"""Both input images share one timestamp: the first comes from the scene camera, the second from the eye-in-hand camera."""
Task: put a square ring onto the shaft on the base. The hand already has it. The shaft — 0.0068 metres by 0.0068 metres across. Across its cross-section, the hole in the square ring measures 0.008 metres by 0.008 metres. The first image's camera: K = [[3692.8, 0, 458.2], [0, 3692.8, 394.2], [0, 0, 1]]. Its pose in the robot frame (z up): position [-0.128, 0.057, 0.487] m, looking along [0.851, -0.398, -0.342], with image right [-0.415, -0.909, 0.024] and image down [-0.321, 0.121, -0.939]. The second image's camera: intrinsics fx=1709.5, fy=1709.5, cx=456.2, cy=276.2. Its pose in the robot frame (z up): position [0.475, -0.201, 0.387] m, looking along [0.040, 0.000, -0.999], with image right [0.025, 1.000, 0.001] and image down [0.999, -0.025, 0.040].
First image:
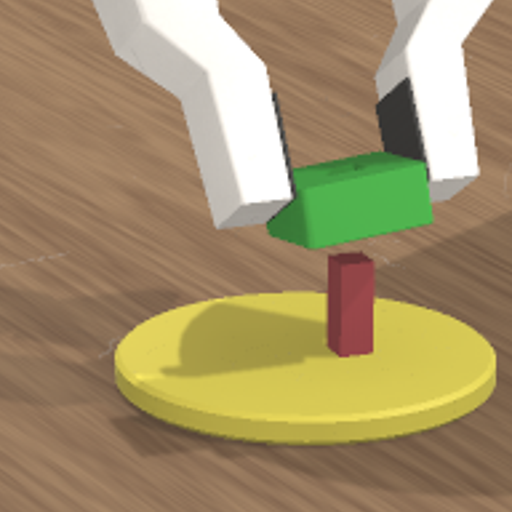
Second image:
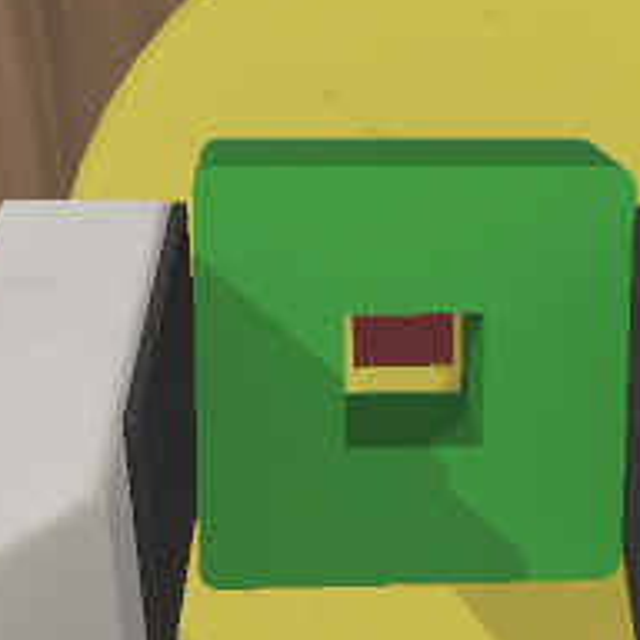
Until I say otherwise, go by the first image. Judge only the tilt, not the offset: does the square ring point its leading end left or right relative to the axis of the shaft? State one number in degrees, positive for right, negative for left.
10
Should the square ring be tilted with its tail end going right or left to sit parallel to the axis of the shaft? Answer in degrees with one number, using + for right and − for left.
10
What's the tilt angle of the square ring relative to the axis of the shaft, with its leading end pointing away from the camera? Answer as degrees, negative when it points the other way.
-7
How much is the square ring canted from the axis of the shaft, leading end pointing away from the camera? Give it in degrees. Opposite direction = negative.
-7
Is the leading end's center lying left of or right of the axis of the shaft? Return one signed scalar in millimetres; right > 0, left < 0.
-0.2
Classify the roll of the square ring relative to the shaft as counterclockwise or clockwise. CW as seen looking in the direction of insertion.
clockwise
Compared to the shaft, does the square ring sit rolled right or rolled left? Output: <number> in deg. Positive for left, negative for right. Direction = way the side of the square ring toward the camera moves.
2
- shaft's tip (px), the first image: (351, 258)
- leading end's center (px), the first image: (350, 229)
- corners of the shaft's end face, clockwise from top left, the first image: (327, 255), (360, 251), (374, 261), (341, 265)
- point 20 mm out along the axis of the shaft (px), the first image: (352, 156)
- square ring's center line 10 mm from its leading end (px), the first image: (342, 177)
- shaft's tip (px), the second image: (402, 316)
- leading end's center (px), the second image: (399, 331)
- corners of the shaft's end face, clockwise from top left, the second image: (350, 267), (450, 265), (453, 365), (353, 367)
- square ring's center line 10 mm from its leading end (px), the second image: (412, 374)
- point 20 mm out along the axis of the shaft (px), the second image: (391, 339)
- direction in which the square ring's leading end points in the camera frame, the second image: [-0.11, -0.22, 0.97]
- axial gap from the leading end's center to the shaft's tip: 5.5 mm
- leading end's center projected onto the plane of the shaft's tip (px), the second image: (402, 326)
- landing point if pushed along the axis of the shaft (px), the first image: (349, 257)
